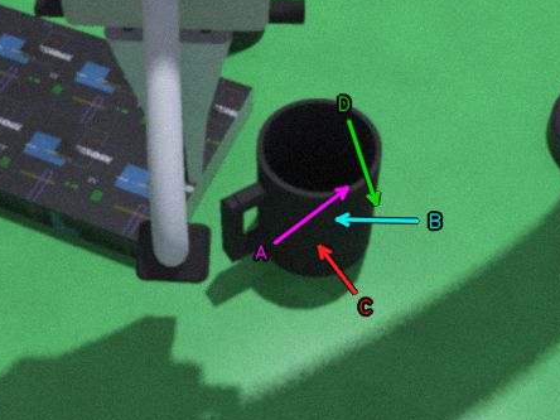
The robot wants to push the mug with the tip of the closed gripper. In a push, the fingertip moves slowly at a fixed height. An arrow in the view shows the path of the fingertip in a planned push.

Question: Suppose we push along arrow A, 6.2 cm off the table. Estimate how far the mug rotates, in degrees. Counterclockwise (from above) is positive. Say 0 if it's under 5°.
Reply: 48
